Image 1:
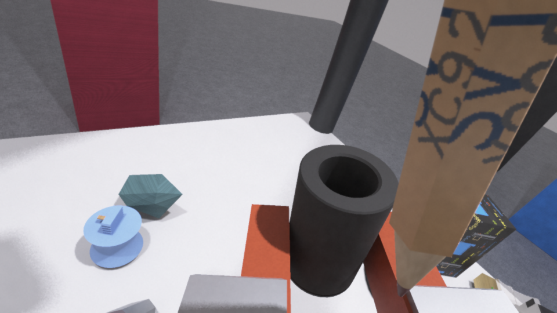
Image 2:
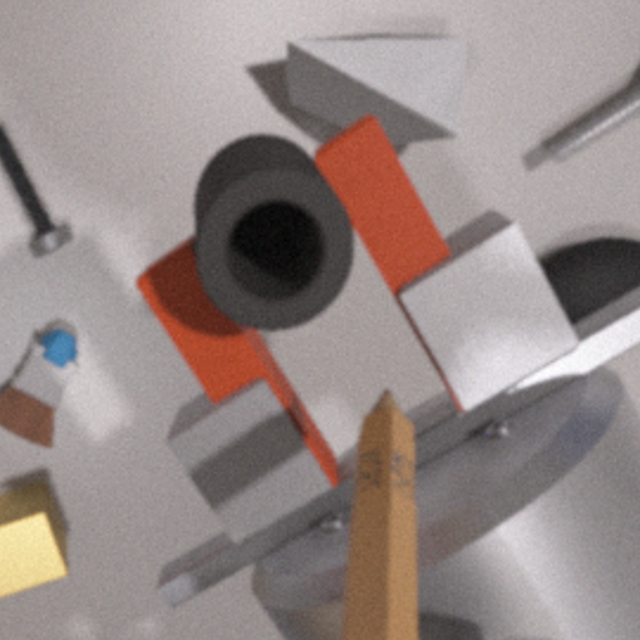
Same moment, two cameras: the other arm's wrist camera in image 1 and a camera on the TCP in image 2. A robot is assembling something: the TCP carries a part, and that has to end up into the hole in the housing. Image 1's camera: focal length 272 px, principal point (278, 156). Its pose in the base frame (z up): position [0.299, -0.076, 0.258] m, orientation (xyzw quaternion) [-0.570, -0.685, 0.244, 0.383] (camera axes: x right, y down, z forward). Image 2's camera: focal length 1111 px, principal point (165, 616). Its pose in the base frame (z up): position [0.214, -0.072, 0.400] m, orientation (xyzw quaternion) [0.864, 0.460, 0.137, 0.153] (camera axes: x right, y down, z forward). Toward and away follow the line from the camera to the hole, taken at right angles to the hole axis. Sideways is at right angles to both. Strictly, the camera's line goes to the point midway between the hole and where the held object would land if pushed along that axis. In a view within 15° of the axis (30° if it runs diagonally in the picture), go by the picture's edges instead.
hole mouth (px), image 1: (348, 173)
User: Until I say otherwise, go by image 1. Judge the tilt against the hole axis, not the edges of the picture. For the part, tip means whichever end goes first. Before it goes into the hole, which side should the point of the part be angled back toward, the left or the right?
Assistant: It should be angled back toward the left.
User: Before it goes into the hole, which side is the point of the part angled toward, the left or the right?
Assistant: It's angled toward the right.
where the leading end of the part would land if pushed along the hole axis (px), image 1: (399, 294)
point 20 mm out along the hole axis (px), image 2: (284, 283)
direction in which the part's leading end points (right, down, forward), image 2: [0.18, -0.54, 0.82]
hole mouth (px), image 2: (275, 252)
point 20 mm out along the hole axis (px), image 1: (373, 102)
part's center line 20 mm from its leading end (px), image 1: (430, 213)
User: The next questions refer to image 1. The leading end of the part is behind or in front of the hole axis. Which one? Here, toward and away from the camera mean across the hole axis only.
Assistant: in front
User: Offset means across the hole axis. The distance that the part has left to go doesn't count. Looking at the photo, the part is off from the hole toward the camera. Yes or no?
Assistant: Yes
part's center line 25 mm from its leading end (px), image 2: (384, 454)
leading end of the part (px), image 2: (386, 391)
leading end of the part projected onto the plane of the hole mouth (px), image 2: (386, 390)
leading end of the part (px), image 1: (400, 294)
